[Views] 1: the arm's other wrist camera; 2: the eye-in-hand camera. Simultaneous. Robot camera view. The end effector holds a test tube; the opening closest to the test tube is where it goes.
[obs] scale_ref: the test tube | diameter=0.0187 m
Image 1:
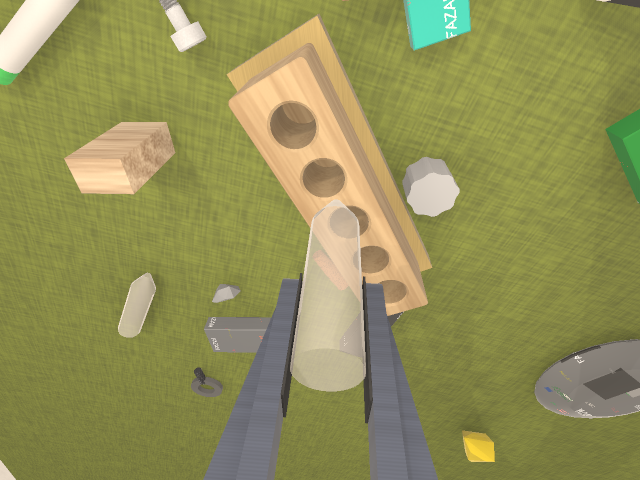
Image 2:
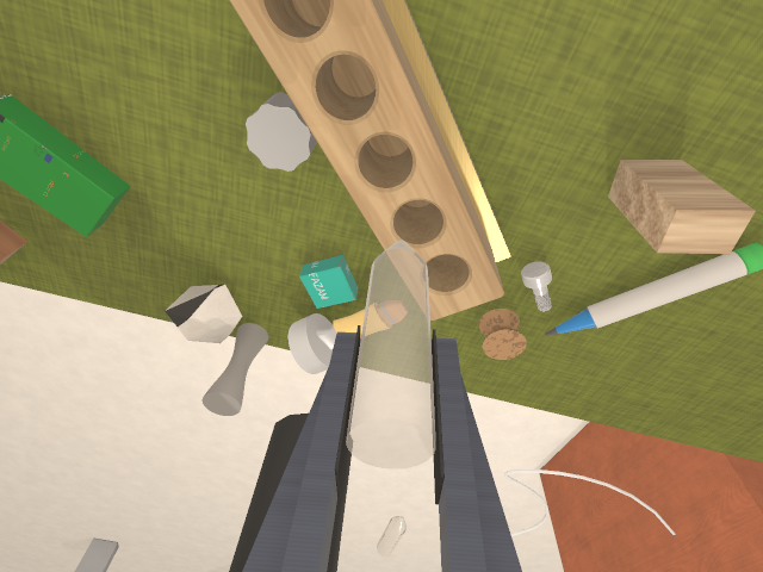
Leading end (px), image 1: [336, 204]
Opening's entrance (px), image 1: [323, 180]
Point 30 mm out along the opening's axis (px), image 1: [319, 215]
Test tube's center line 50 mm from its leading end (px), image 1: [332, 287]
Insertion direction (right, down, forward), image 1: [0.07, -0.61, 0.79]
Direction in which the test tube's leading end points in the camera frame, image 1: [0.07, -0.61, 0.79]
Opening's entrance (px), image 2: [418, 224]
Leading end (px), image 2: [400, 245]
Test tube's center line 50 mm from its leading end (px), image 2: [395, 345]
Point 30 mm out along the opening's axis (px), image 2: [418, 267]
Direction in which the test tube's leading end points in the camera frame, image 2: [0.07, -0.61, 0.79]
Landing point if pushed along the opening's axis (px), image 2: [401, 220]
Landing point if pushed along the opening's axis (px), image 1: [337, 183]
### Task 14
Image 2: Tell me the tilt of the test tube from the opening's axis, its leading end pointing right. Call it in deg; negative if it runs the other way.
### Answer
0
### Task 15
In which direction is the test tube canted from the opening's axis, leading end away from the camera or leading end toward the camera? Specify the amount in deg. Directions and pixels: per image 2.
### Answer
0°
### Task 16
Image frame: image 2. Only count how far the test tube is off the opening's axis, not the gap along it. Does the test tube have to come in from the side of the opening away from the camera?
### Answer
No
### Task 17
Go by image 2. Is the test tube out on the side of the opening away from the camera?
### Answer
No
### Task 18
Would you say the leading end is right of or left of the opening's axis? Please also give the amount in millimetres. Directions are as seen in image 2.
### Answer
Left, 6.5 mm
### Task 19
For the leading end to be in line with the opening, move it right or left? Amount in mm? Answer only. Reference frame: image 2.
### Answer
Right, 6.5 mm
